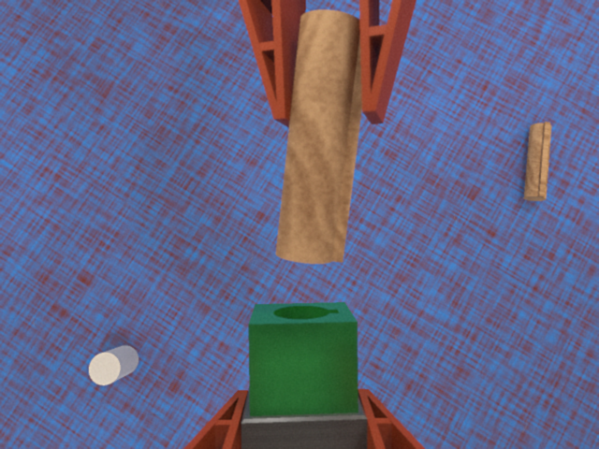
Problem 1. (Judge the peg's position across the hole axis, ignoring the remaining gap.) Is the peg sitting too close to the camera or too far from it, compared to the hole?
Too close
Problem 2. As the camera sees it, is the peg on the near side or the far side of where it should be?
the near side
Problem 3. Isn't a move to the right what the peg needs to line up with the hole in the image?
No
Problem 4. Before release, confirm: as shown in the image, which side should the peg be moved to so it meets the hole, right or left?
Left
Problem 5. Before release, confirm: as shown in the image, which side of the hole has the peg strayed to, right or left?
Right
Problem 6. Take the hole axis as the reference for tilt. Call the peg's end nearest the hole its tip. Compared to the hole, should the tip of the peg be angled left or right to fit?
Right.
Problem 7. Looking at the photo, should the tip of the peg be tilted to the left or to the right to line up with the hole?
To the right.
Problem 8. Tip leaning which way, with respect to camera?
Away from the camera.
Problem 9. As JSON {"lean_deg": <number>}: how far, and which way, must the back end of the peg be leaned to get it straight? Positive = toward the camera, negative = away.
{"lean_deg": -6}
